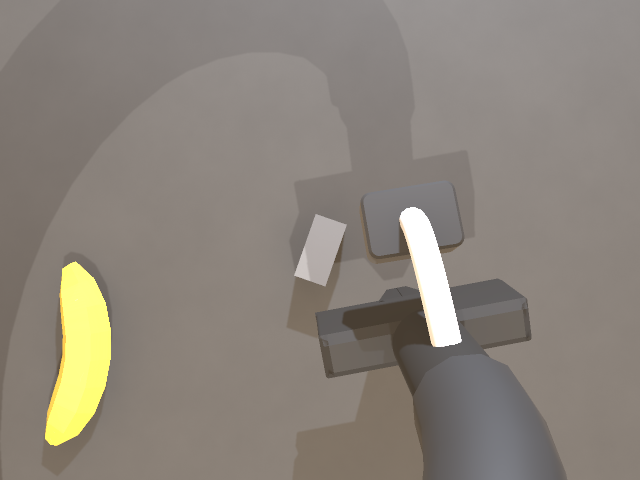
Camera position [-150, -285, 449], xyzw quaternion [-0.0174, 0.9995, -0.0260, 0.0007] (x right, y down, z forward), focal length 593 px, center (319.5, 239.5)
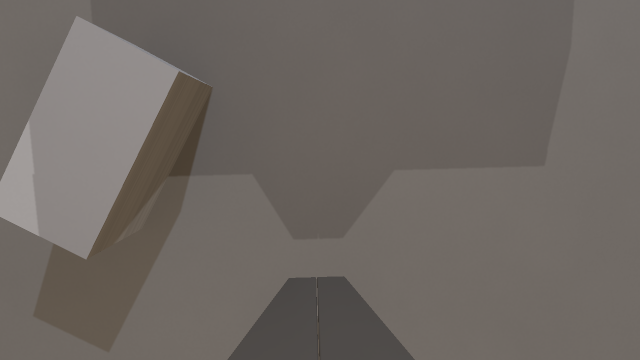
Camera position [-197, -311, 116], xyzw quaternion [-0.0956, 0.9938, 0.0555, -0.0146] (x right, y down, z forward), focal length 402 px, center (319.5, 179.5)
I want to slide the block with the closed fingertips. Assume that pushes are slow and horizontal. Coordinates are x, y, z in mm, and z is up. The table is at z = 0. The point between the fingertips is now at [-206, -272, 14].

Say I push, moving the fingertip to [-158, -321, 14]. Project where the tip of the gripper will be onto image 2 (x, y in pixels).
[164, 64]

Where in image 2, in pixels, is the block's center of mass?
[114, 140]

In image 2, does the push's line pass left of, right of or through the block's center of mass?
Right of it

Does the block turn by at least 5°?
Yes.

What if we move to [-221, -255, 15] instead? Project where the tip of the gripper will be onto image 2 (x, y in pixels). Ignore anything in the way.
[357, 356]

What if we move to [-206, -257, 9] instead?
[306, 329]
